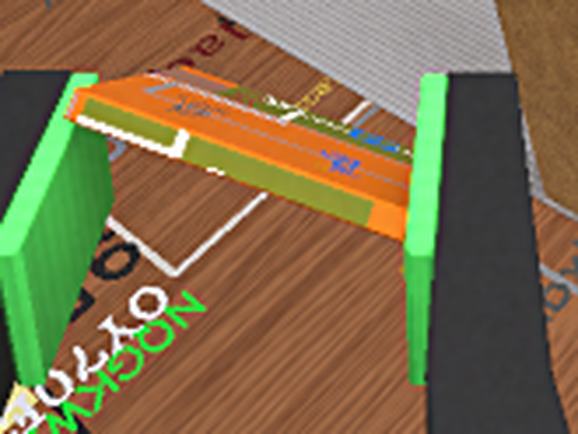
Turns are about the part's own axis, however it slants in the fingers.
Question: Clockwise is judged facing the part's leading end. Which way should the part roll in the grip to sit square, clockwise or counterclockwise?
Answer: Clockwise
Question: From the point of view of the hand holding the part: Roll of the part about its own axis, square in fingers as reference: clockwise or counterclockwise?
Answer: Clockwise
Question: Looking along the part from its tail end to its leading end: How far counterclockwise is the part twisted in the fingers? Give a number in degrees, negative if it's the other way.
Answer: -19.2
